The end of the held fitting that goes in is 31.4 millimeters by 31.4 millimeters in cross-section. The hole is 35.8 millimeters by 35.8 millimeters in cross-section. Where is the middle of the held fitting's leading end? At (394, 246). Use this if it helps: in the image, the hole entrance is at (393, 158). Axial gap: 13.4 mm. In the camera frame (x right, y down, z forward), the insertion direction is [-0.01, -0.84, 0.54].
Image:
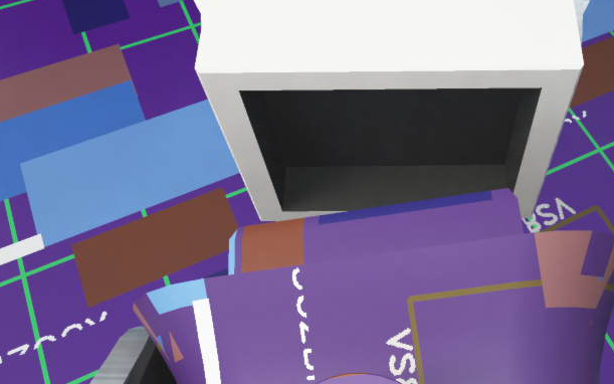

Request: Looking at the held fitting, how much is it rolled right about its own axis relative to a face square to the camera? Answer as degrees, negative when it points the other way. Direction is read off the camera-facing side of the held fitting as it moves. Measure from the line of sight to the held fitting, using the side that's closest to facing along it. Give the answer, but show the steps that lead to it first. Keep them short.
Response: Across its leading end, its midline runs from (279, 262) to (512, 229)
Square to the camera, that would run from (275, 257) to (511, 234)
So it's rolled about 8° left
Answer: -8

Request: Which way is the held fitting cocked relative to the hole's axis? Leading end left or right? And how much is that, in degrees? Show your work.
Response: Leading end at (394, 246)
10 mm back along its center line: (401, 327)
If it were straight, that would be at (394, 326)
The difference has a component of 7.3 px right
At about 8.4 px/mm, that's 7.3 / 8.4 = 0.9 mm
Its rear end leans asin(0.9 / 10) = 5° that way, so its leading end points left
Answer: Left, 5 degrees

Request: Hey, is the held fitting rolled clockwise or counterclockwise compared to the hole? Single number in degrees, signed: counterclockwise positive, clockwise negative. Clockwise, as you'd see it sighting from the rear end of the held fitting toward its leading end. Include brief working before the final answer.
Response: Across its leading end, its midline runs from (279, 262) to (512, 229)
Matched to the hole, that would run from (275, 257) to (511, 234)
So it's rolled about 9° counterclockwise
Answer: 9

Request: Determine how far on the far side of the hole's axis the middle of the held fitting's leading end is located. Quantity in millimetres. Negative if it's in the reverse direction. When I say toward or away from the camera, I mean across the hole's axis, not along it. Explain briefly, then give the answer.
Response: Leading end at (394, 246), hole at (393, 158)
Gap along the axis ≈ 13.4 mm
Pushed straight in, it lands at (394, 150)
Its miss has a component of 7.5 px towards the camera
Scale that way ≈ 3.38 px/mm
Offset = 7.5 / 3.38 = 2.2 mm
Answer: -2.2

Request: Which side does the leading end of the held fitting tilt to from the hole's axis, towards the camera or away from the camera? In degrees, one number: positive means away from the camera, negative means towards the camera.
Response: -4

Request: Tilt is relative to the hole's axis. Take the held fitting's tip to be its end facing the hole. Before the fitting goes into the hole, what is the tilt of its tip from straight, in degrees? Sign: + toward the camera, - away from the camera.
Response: +4°
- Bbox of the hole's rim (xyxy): [238, 87, 541, 211]
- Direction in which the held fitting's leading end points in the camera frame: [-0.10, -0.87, 0.48]
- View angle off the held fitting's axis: 73 degrees
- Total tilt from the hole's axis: 6 degrees
